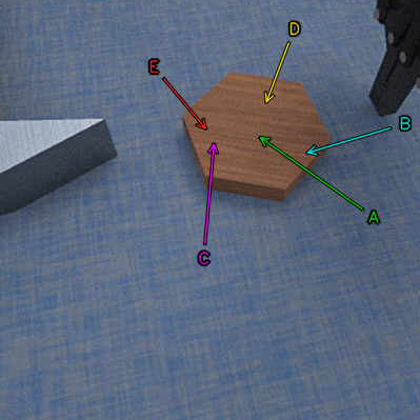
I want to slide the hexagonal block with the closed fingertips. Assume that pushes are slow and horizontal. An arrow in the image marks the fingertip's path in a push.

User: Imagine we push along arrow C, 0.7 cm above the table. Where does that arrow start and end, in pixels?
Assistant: From (204, 243) to (213, 144)

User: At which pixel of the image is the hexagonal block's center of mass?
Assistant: (254, 134)

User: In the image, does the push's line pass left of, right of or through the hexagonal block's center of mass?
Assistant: Left of it

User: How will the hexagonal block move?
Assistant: It slides, and turns clockwise by about 25° (seen from above).
